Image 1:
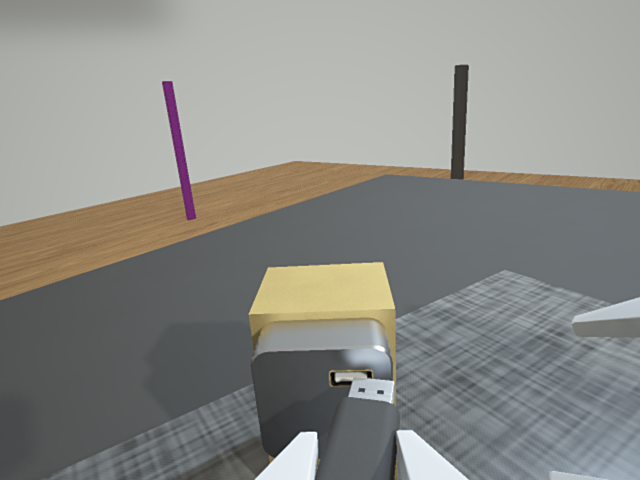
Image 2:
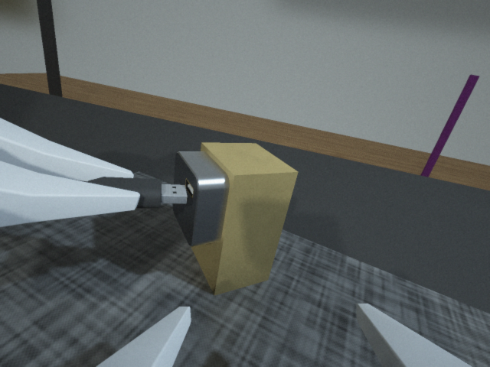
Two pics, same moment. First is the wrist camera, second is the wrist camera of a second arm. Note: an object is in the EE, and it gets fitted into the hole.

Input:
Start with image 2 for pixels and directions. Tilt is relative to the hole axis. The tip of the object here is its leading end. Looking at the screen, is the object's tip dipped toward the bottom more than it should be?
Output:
Yes
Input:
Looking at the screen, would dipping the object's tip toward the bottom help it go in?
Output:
No
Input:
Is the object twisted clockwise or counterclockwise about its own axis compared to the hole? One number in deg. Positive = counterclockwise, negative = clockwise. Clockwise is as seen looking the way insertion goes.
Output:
0
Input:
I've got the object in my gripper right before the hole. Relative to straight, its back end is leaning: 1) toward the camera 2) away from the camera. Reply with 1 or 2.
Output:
2
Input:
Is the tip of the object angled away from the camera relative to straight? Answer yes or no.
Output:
no
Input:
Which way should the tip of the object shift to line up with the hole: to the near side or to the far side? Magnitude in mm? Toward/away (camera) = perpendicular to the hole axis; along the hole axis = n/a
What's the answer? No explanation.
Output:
far side, 6 mm
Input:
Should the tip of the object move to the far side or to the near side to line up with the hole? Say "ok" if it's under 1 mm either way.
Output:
far side
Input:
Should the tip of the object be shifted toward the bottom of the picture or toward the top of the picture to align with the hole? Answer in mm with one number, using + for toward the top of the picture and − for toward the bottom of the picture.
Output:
+3
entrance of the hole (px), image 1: (351, 378)
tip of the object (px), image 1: (373, 384)
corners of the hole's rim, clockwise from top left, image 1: (329, 371), (371, 370), (372, 384), (330, 385)
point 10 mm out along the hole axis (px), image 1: (352, 401)
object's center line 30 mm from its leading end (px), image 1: (357, 468)
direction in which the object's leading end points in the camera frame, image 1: [0.26, -0.32, 0.91]
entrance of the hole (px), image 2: (189, 188)
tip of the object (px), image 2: (185, 194)
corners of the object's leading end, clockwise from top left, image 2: (185, 184), (187, 196), (186, 204), (184, 192)
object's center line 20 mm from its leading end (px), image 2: (143, 192)
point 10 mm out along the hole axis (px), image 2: (170, 189)
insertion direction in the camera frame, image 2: [0.87, -0.06, 0.48]
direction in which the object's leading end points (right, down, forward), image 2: [0.95, 0.04, 0.32]
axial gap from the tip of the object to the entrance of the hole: 4 mm
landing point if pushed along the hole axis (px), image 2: (193, 193)
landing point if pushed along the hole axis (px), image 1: (372, 376)
